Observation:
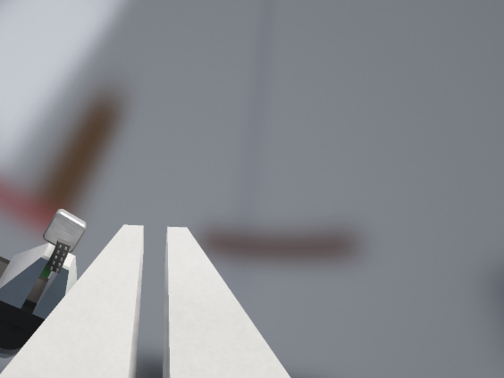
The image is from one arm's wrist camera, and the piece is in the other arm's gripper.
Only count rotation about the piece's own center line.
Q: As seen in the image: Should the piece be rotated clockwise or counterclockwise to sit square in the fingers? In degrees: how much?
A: 6.1 degrees clockwise
